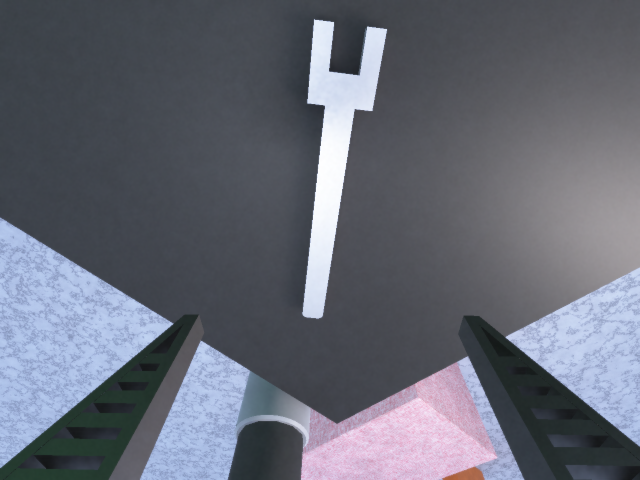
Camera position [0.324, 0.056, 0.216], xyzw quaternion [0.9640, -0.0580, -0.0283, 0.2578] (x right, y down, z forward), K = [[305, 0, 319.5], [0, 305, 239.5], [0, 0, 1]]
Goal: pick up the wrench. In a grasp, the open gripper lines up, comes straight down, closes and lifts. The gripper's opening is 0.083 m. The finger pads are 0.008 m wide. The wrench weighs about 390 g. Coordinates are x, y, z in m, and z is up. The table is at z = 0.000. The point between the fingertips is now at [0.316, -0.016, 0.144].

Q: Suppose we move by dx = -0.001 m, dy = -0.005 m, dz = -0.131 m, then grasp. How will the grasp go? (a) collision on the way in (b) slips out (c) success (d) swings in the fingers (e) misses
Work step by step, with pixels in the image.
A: Open fingertips: [269, 191] and [388, 190]
Their height above the table: 0.013 m
Way in: clear.
Between the pads: nothing. They close 0.003 m short of it.
Answer: e
